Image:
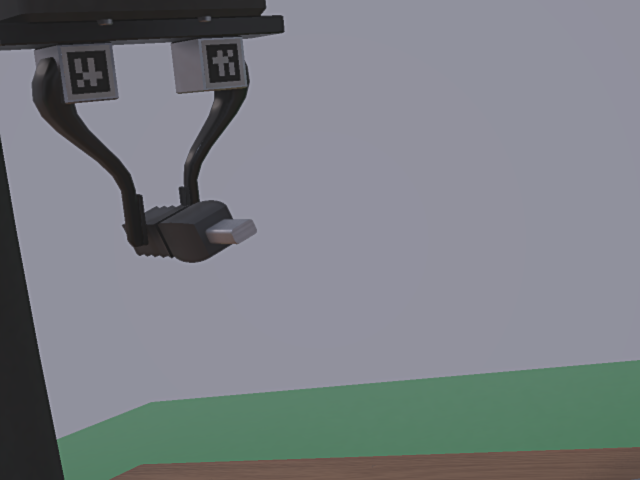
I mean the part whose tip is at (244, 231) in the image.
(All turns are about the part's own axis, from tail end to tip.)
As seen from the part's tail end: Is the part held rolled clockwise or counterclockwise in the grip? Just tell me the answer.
Clockwise
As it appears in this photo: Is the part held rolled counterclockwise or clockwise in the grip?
Counterclockwise
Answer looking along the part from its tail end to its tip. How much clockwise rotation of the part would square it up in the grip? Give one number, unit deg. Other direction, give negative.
-18
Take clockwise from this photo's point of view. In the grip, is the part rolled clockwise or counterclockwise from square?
Counterclockwise
